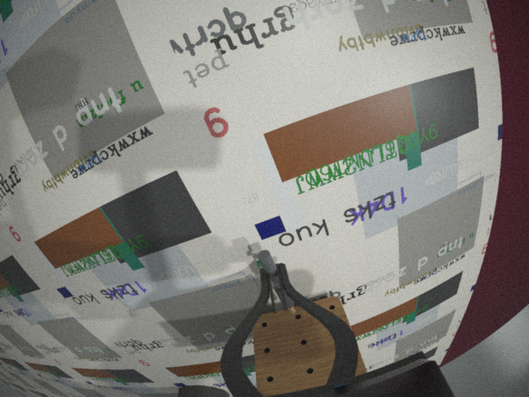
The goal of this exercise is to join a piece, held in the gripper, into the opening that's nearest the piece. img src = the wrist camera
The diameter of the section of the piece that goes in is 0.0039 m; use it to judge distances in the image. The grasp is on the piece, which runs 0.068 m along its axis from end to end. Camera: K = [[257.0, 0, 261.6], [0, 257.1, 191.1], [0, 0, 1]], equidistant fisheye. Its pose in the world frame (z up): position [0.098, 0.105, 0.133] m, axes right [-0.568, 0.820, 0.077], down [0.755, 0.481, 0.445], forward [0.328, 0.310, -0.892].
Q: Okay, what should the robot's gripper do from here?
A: Tilt the piece's back end 5° to the right and 2° away from the viewer, pivoting on its tip. Move the piece 2.4 mm to the right and 1.9 mm toward the viewer. Then push it straight in.

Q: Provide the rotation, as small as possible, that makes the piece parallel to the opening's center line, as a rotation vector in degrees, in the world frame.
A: [2, -2, -5]

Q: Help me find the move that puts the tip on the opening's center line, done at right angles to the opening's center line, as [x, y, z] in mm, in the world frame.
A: [-2.0, 1.6, 1.7]

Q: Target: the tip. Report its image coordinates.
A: (293, 312)

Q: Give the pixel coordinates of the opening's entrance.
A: (298, 316)

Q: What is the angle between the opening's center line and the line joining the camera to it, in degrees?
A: 34

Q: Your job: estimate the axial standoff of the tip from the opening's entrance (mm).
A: 4.8

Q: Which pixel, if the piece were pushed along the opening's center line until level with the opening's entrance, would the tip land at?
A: (294, 315)
